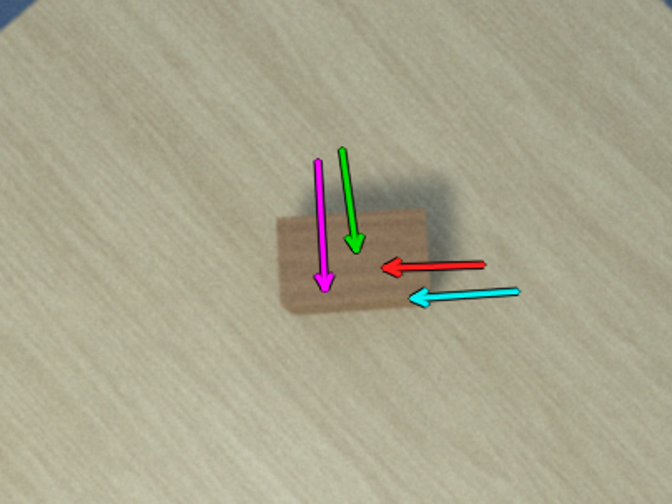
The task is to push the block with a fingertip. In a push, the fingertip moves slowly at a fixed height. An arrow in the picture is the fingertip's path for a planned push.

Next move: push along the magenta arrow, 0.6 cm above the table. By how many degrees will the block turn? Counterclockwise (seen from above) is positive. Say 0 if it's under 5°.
51
